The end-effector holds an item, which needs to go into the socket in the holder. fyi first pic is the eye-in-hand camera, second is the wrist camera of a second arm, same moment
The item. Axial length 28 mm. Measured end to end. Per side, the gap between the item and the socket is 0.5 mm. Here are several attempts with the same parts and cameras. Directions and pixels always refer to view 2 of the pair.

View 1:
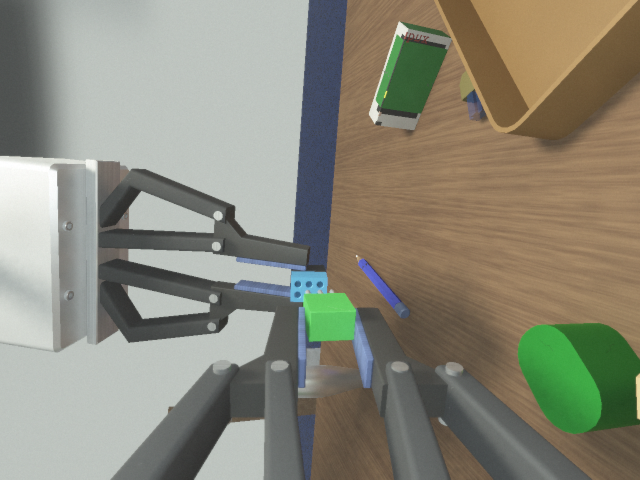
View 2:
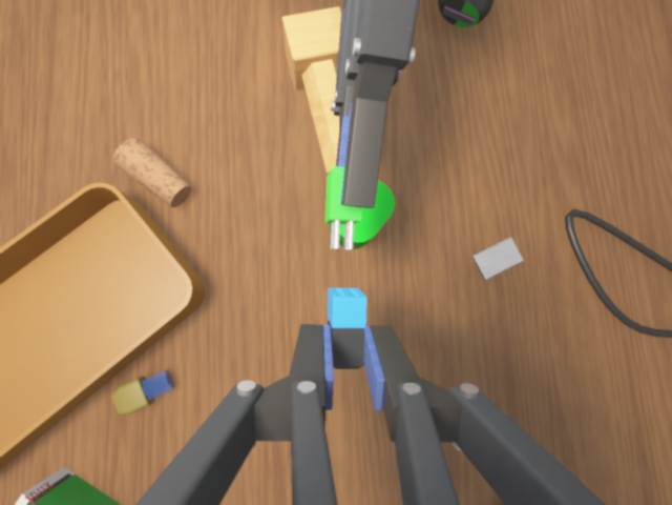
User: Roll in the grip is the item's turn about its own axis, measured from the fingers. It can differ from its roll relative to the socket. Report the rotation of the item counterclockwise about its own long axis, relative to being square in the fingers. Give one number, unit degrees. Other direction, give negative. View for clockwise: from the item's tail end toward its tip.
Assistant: 0

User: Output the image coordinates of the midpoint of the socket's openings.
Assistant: (346, 292)

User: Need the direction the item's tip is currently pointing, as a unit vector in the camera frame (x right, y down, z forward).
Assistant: [-0.04, 1.00, -0.03]

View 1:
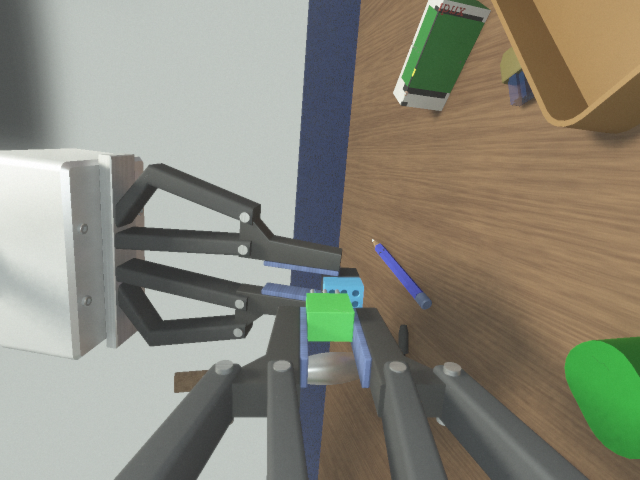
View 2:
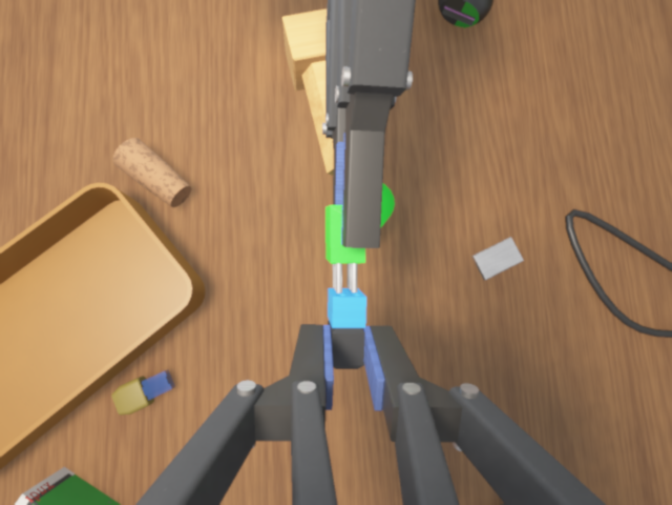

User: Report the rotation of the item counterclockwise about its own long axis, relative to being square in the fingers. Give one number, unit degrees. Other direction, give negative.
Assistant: 0

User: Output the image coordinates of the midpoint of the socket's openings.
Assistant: (346, 292)

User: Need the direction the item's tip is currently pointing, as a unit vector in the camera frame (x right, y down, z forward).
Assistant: [0.01, 1.00, 0.08]

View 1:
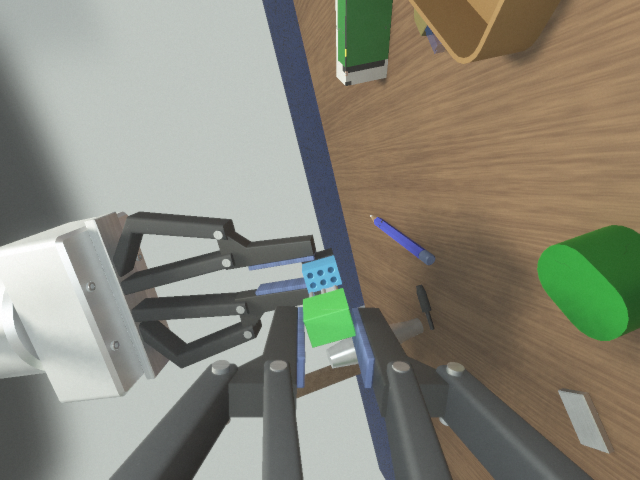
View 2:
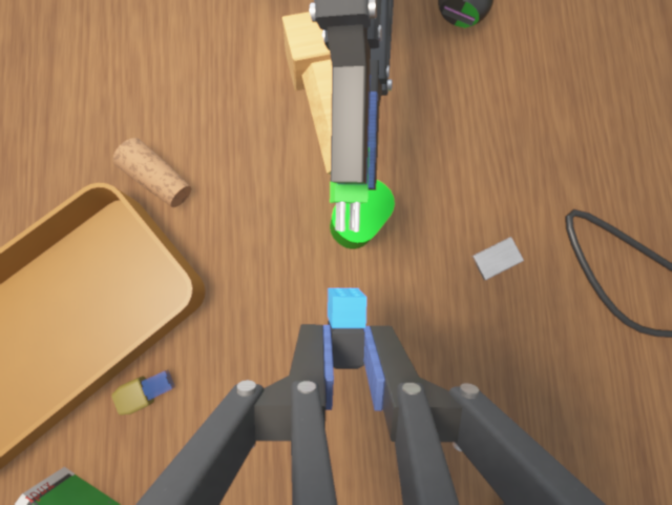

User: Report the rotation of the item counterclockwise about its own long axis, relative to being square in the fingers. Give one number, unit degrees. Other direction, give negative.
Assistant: 18

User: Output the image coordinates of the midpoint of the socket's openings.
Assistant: (346, 292)

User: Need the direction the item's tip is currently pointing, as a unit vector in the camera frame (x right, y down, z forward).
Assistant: [-0.03, 1.00, 0.09]

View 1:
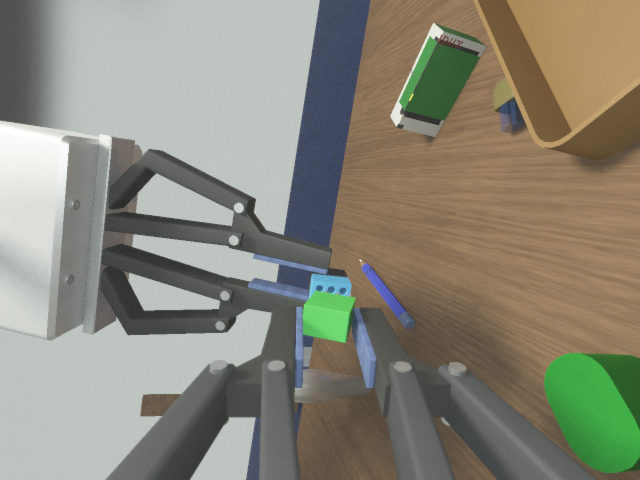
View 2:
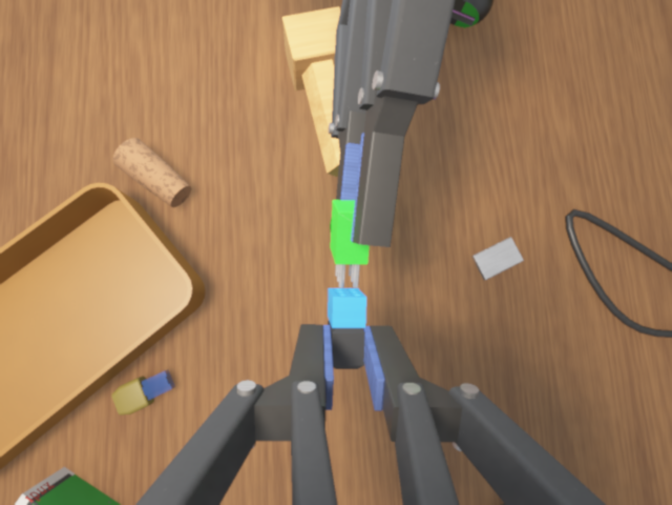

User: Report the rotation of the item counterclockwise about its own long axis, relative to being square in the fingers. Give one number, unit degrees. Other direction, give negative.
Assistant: -5

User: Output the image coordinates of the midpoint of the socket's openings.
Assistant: (346, 292)

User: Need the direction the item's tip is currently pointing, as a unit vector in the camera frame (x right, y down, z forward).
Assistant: [-0.05, 0.93, 0.35]

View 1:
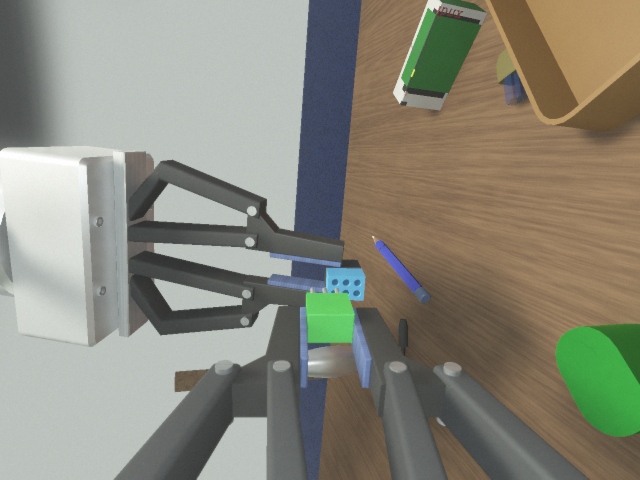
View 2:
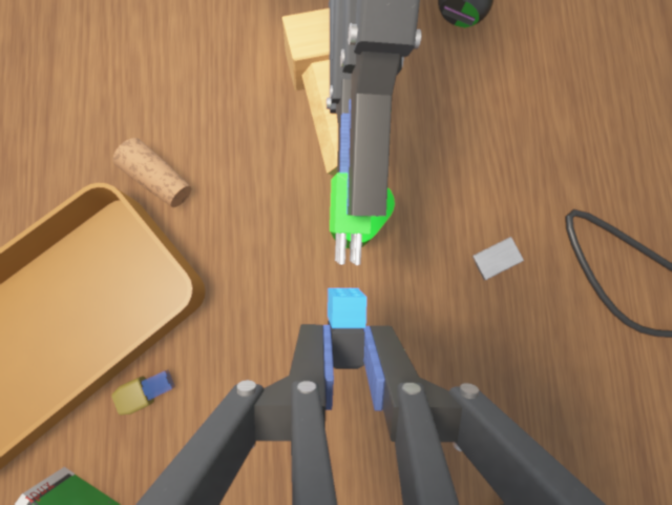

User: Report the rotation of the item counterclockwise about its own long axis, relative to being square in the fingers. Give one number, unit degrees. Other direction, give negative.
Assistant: 0

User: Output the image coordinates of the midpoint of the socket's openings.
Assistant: (346, 292)

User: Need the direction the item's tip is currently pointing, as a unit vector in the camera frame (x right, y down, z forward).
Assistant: [-0.04, 1.00, 0.07]
